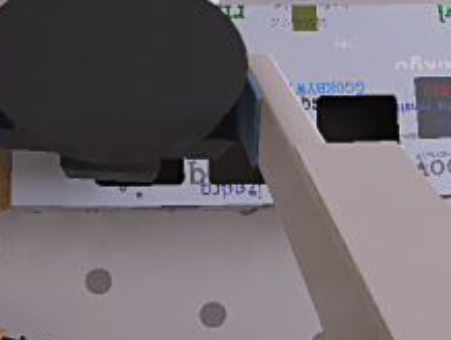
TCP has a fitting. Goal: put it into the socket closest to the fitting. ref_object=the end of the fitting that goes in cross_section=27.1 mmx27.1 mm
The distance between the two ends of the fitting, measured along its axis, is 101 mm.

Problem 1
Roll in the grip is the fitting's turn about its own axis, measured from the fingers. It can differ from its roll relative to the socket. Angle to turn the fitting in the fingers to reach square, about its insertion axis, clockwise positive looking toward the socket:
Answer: -3°

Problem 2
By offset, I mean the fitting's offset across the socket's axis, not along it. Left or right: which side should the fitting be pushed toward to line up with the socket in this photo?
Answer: right

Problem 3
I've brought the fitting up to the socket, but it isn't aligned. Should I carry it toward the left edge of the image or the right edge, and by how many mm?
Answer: The right edge, 8.5 mm

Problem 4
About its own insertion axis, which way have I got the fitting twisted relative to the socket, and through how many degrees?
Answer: Clockwise, through 3 degrees.

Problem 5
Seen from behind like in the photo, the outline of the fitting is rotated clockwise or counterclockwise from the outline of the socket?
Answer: clockwise

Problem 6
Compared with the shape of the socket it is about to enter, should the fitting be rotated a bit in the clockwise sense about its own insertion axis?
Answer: No
